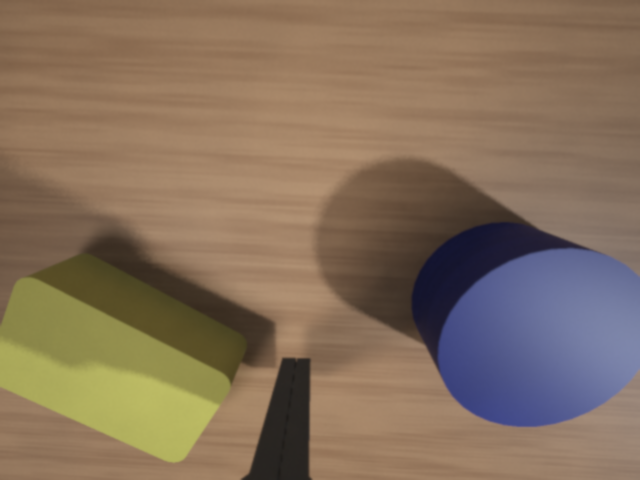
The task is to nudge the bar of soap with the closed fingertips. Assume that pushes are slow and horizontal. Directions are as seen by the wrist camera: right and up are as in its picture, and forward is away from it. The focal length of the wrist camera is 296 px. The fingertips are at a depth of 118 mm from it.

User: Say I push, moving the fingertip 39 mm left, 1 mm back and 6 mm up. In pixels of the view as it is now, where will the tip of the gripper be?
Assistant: (197, 368)

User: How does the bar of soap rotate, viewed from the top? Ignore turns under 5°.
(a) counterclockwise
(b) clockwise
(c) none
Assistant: c
